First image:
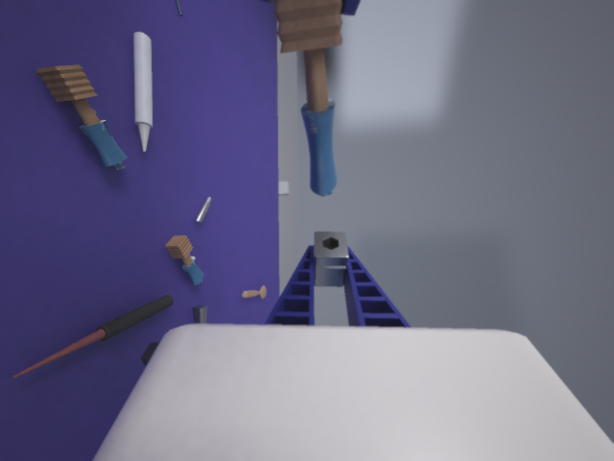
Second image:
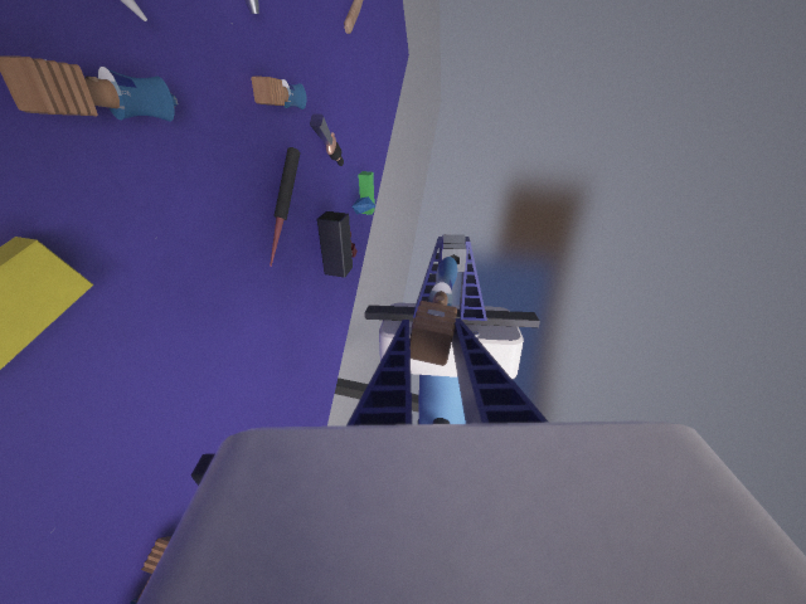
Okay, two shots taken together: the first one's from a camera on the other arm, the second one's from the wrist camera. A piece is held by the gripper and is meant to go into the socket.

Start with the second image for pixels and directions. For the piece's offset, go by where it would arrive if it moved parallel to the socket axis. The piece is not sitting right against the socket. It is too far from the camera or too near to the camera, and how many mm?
Too near to the camera, by 6.4 mm.
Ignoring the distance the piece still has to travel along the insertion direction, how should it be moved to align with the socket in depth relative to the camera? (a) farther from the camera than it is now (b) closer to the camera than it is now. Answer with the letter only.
a
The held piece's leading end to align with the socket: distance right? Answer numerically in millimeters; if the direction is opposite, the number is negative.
3.3
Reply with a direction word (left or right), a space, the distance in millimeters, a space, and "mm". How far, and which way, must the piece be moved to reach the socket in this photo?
right 3.3 mm
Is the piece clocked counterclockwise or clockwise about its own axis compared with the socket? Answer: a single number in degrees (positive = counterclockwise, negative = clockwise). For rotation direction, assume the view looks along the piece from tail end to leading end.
-6.0
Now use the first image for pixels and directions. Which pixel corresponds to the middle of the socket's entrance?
(330, 243)
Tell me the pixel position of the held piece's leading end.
(324, 192)
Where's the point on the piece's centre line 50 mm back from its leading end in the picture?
(312, 32)
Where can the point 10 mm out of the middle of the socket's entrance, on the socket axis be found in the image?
(332, 226)
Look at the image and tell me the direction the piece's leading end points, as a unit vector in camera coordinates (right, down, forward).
[0.11, 0.74, 0.67]
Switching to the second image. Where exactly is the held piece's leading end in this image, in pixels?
(448, 269)
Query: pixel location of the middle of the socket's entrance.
(453, 260)
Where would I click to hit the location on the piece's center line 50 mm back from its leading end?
(434, 324)
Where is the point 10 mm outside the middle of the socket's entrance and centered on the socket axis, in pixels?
(453, 268)
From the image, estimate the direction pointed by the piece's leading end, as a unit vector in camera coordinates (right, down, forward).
[0.23, -0.55, 0.81]
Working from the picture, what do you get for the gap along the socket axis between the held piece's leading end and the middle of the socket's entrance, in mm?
23.1 mm
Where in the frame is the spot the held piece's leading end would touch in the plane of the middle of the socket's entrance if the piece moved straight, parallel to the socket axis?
(447, 251)
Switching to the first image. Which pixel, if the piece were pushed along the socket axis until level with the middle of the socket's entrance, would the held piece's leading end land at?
(322, 233)
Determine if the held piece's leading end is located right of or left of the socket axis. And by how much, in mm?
left, 4.3 mm
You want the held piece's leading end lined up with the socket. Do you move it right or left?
right
